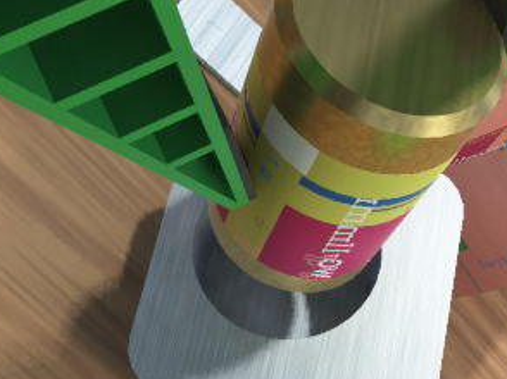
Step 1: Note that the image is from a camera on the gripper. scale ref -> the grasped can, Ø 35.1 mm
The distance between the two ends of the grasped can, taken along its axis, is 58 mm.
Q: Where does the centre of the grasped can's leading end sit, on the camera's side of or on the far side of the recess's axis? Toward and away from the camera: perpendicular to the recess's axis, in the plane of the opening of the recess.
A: far side
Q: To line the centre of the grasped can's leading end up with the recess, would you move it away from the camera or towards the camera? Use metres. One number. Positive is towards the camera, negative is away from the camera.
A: 0.0047
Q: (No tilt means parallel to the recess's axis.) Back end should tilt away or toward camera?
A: toward
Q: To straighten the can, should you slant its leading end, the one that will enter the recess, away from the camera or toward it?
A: away
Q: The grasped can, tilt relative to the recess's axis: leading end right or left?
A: left
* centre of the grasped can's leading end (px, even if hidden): (293, 216)
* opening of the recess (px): (288, 247)
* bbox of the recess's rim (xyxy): [192, 161, 382, 339]
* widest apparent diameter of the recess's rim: 190 px
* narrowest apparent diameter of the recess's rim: 177 px
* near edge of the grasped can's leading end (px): (291, 286)
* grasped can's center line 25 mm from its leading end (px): (330, 149)
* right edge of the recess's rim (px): (382, 253)
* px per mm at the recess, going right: 4.9
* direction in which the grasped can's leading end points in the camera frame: [-0.33, 0.40, 0.86]
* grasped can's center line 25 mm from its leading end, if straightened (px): (297, 161)
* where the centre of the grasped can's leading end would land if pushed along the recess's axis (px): (293, 226)
